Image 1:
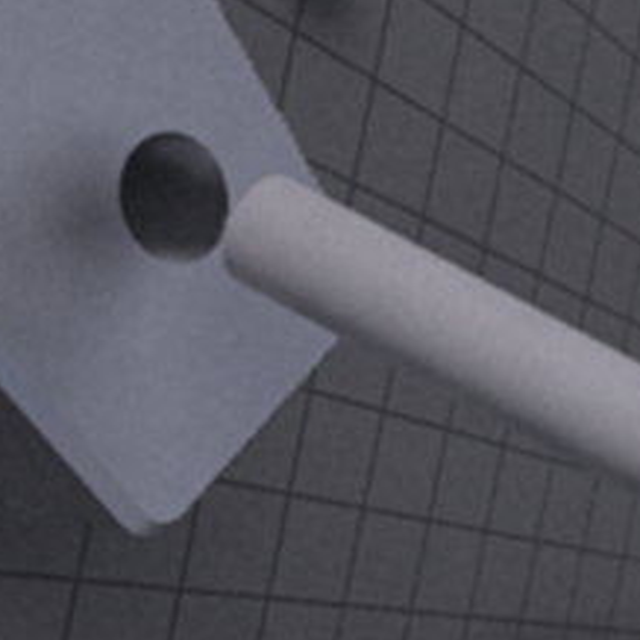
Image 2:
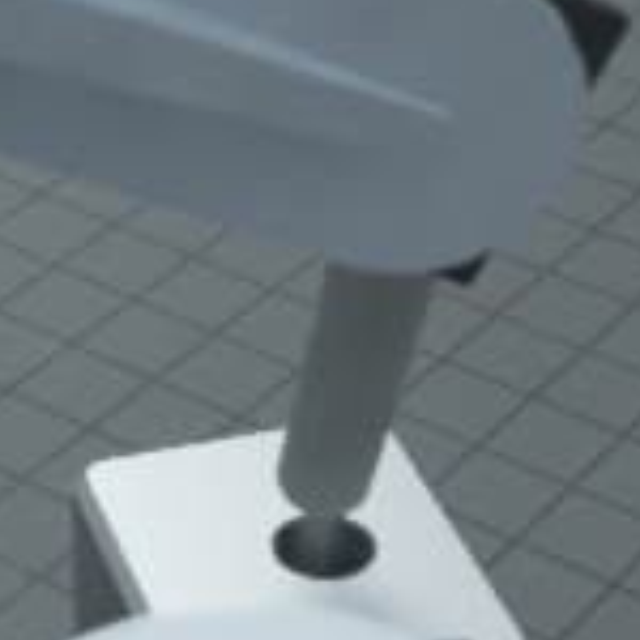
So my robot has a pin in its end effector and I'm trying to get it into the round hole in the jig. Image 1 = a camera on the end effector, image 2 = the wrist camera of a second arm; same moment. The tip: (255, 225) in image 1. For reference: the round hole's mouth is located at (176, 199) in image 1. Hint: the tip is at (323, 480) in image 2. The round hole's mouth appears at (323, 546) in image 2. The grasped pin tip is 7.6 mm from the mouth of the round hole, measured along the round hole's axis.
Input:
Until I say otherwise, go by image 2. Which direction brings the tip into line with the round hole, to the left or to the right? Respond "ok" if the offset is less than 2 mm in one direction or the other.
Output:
ok
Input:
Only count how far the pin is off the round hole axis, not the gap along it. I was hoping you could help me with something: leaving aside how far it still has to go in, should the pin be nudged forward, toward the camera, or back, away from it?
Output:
back
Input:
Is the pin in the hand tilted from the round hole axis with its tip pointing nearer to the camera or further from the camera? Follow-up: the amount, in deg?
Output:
23.1° further
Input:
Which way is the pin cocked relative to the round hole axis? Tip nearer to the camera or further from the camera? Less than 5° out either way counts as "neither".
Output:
further
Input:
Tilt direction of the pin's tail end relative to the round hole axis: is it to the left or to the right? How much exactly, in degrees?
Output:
5.5° right
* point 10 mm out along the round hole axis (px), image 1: (284, 210)
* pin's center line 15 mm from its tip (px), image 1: (444, 326)
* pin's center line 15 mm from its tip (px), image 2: (350, 381)
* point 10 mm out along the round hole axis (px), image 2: (332, 449)
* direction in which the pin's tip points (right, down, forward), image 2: [-0.05, 0.38, 0.92]
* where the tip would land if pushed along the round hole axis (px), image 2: (316, 553)
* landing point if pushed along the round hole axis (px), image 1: (174, 216)
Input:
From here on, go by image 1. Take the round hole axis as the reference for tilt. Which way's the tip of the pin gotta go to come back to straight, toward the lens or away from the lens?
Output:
Away
